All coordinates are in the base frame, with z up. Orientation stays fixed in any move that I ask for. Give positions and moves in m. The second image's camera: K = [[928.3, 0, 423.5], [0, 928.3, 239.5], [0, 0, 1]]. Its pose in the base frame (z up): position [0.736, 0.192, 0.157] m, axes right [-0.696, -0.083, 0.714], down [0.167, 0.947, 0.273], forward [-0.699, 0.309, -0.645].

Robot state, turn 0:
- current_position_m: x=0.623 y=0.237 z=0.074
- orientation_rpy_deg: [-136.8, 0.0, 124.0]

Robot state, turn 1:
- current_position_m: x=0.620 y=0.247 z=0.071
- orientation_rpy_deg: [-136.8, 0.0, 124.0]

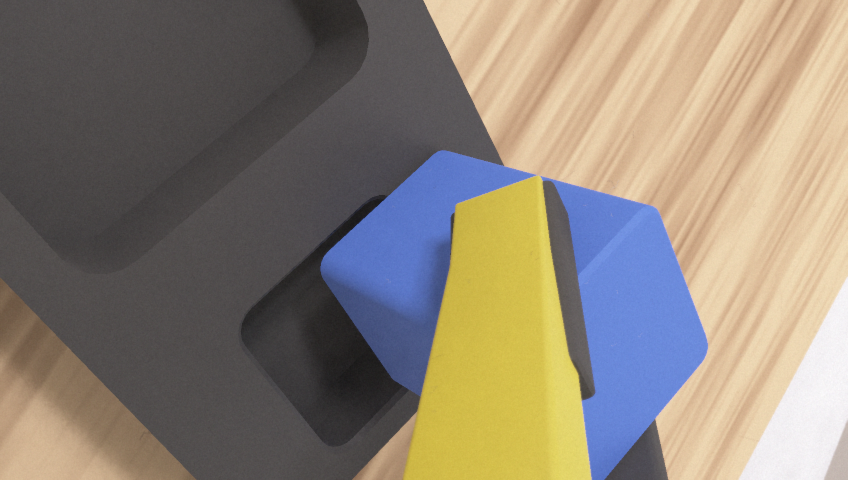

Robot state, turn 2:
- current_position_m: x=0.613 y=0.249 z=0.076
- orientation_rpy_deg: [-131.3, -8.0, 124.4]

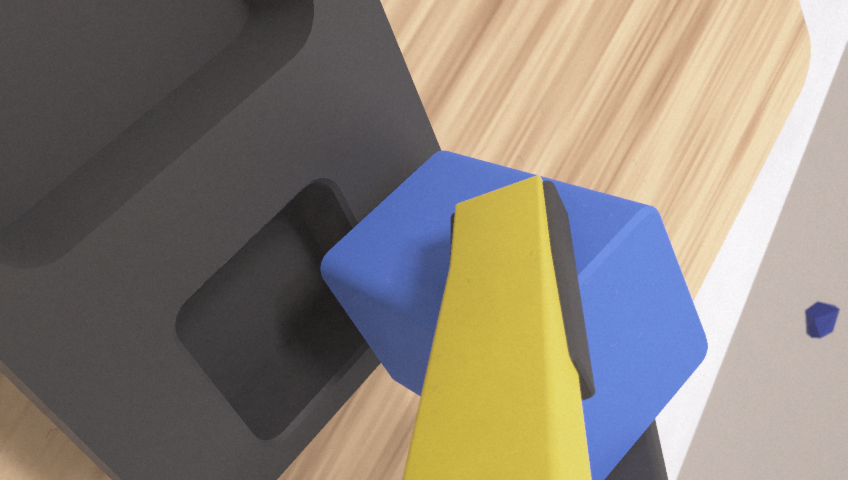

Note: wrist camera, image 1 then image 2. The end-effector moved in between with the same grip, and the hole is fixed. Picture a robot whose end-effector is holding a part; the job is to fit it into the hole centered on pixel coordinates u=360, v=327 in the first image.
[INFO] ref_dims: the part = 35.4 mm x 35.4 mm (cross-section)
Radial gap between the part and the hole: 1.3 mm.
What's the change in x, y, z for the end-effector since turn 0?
x=-0.010 y=0.012 z=0.002
